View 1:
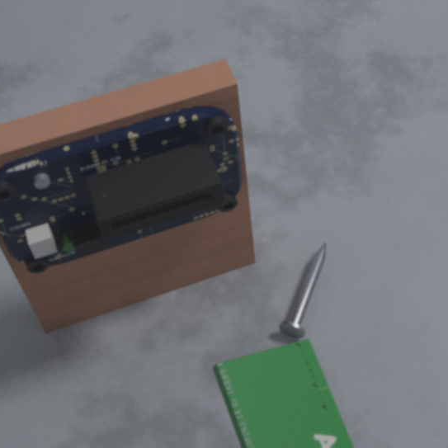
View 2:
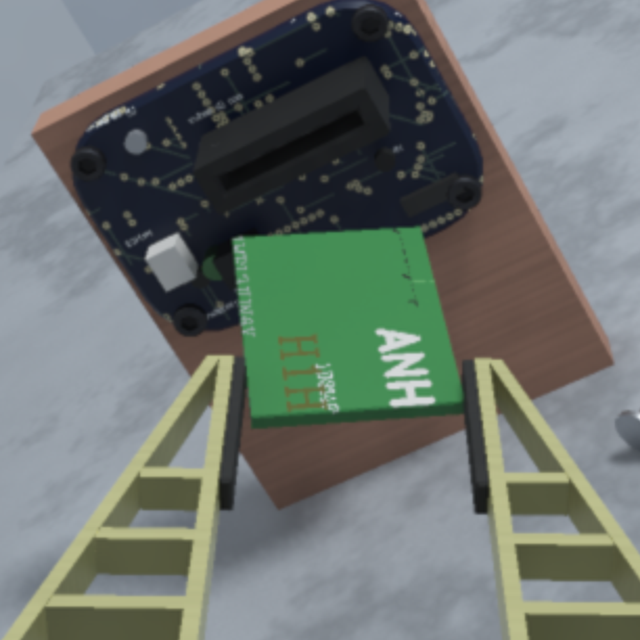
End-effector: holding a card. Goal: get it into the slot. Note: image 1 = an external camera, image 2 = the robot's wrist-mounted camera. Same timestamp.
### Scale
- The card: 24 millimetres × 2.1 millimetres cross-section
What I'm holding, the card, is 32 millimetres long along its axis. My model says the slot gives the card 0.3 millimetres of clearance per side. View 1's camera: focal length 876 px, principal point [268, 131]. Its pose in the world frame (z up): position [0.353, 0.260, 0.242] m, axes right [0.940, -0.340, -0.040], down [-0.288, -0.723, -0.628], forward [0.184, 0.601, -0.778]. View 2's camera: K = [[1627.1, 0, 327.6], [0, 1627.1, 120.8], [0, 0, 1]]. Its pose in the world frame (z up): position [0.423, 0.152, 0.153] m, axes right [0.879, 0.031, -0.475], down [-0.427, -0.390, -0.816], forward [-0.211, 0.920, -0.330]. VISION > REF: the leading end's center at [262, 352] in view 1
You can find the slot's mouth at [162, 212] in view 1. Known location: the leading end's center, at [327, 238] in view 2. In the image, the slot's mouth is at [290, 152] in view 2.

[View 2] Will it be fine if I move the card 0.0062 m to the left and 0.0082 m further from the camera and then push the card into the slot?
No. Tilt the card's back end 9 degrees to the left and 11 degrees nearer to the camera, pivoting on its leading end. Roll it 29 degrees anticlockwise, as seen from its back end. Then make that move, and guide it straight in.
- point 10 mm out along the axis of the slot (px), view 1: [174, 245]
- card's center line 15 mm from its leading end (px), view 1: [289, 422]
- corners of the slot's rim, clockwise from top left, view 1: [111, 224], [211, 193], [212, 199], [113, 231]
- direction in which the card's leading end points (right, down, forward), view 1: [-0.37, -0.84, 0.39]
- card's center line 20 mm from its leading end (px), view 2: [345, 343]
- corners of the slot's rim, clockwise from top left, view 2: [217, 179], [356, 111], [365, 125], [225, 193]
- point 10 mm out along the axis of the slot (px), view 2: [287, 180]
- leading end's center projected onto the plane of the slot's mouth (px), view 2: [335, 107]
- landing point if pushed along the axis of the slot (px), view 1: [200, 191]
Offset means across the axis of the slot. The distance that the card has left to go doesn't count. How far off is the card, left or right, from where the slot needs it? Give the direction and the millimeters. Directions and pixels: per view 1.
9.9 mm right
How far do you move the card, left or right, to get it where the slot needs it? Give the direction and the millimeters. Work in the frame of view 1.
9.9 mm left
